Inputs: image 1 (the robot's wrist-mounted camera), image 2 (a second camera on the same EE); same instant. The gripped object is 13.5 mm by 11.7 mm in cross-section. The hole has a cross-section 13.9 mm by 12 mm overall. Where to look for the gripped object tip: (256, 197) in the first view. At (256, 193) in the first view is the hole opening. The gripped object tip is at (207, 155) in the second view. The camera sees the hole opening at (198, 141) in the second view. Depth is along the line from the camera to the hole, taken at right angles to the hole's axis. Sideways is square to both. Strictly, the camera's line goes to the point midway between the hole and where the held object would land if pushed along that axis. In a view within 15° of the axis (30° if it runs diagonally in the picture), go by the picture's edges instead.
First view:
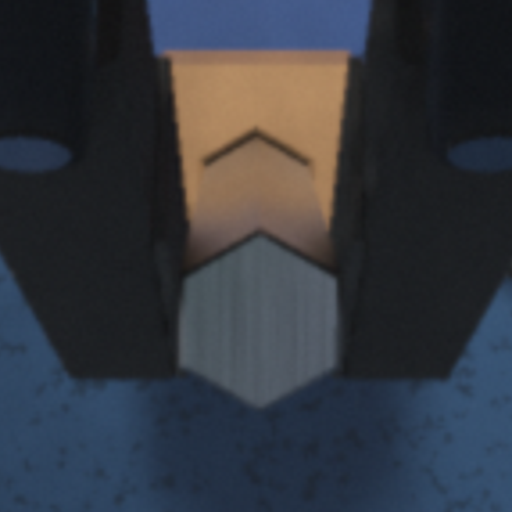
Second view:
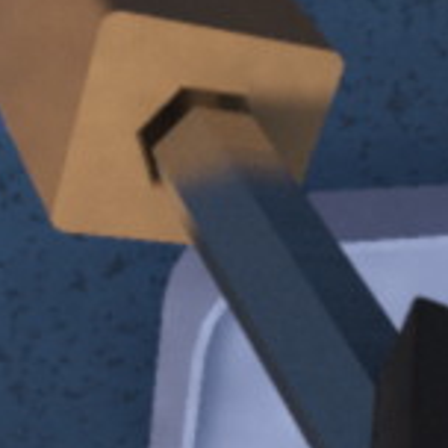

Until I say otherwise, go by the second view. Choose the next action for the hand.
It's lined up and straight, so slide it straight in.
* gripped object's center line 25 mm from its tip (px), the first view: (257, 227)
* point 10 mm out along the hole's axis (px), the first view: (255, 205)
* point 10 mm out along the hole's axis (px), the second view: (227, 188)
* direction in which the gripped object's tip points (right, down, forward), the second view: [-0.43, -0.66, 0.62]
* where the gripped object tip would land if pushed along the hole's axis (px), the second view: (198, 141)
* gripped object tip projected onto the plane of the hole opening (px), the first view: (256, 193)
